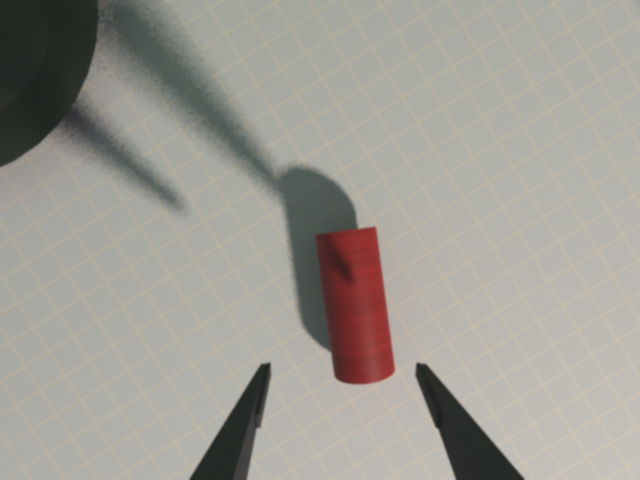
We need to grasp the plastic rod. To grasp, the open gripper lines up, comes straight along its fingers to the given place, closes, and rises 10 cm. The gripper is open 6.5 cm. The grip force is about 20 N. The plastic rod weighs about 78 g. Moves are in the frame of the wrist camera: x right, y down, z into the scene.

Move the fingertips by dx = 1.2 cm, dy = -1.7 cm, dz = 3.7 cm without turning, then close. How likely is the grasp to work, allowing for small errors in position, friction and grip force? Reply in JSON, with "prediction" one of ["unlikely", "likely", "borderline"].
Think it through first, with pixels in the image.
Open fingertips: (301, 313) and (418, 313)
Their height above the table: 3.1 cm
Way in: clear.
The fingers overlap it by 0.6 cm from their tips.
They meet a corner or a slope.
That's too steep for friction to hold.
Answer: {"prediction": "unlikely"}
